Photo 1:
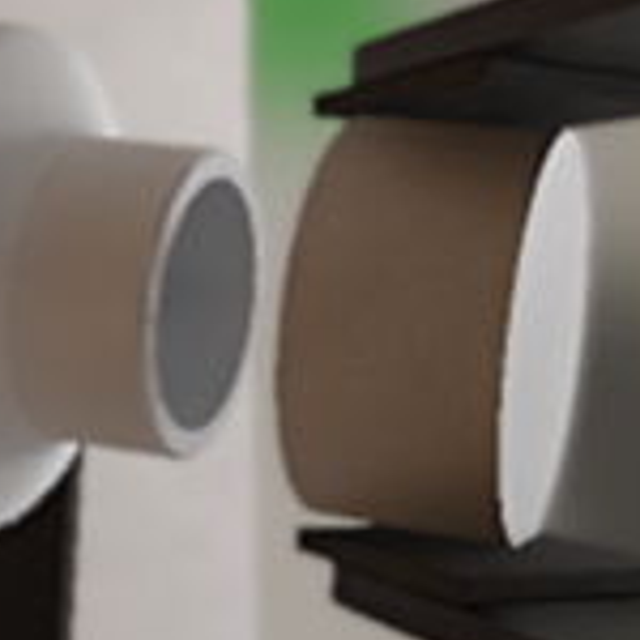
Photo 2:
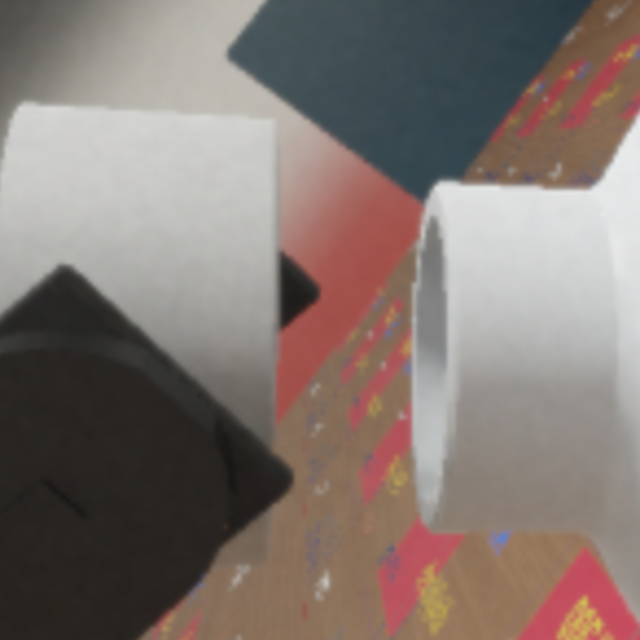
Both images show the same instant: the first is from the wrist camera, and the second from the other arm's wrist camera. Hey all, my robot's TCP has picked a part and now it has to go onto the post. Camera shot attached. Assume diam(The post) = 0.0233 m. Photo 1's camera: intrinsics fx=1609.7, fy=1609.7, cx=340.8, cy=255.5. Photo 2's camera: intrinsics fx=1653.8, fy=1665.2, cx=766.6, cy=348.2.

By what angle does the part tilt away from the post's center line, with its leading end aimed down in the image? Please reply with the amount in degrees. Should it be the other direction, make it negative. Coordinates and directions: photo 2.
0
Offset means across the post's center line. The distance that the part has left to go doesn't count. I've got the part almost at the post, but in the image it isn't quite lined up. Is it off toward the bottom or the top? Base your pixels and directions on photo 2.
top
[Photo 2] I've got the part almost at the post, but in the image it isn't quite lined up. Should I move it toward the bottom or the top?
bottom
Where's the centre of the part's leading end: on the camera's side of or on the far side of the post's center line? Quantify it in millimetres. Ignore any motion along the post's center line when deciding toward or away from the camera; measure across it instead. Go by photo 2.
far side, 0.3 mm
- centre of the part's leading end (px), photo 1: (343, 314)
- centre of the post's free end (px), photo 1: (210, 304)
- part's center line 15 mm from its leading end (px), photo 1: (548, 340)
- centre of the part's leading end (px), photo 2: (271, 343)
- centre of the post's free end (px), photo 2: (428, 358)
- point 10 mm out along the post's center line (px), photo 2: (273, 354)
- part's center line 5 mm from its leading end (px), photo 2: (190, 341)
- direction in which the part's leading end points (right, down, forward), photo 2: [0.95, 0.02, 0.31]
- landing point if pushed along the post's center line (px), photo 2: (428, 347)
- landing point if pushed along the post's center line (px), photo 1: (213, 297)
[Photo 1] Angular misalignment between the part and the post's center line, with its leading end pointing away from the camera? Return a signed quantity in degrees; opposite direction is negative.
0
